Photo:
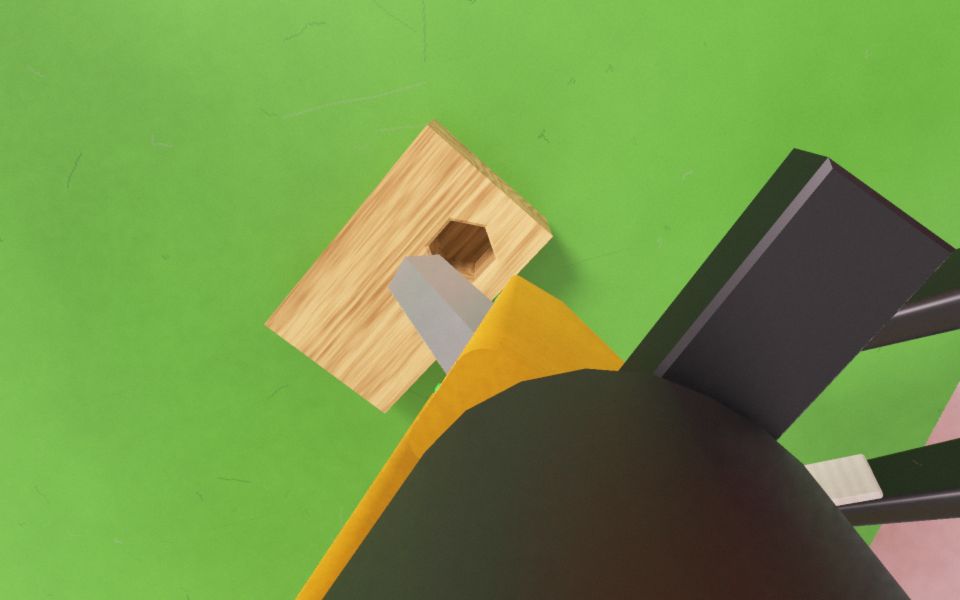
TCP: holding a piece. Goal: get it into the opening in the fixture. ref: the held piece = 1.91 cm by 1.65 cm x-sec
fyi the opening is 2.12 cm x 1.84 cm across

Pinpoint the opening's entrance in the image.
x=462, y=253

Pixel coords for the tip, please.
x=422, y=284

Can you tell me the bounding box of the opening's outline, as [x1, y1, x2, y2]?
[429, 221, 494, 283]

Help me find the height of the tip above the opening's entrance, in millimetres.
22.0

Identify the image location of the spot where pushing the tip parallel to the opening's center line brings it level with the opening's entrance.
x=429, y=261

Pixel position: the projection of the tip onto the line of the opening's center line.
x=458, y=275

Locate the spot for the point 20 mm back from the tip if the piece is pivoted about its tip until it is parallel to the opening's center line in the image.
x=413, y=311

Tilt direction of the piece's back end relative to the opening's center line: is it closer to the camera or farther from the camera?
Closer

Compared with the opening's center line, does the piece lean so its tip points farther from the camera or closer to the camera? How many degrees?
6° farther

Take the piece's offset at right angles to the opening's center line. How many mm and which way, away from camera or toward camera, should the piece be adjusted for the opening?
4.9 mm toward the camera.

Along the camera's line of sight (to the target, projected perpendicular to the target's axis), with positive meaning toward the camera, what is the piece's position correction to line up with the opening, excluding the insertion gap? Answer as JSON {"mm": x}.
{"mm": 4.9}

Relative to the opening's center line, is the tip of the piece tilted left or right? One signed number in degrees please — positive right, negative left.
-19

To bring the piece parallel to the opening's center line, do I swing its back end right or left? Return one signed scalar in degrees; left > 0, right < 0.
19

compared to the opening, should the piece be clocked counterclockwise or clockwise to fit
clockwise

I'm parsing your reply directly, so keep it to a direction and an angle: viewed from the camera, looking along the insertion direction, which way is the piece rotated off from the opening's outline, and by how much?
counterclockwise 9°
